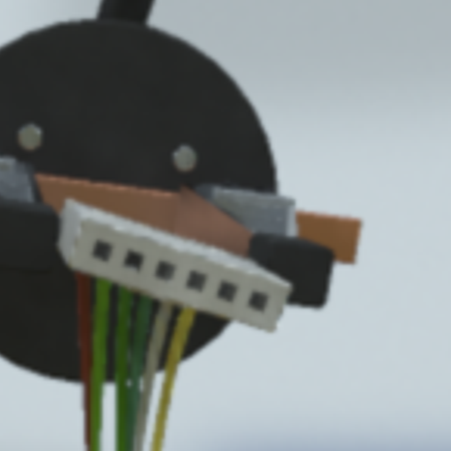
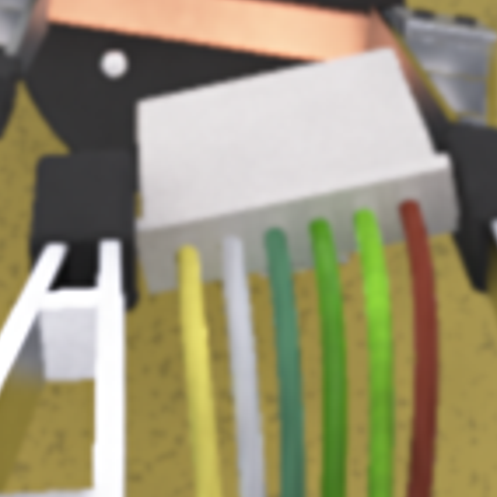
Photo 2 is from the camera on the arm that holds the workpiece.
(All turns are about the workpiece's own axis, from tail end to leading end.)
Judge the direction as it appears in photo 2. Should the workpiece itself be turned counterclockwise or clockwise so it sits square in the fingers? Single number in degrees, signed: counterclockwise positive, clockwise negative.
-11

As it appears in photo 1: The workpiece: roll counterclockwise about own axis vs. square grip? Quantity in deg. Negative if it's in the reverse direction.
-11

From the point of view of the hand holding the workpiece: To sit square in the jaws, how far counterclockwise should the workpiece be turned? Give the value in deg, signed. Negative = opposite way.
-11
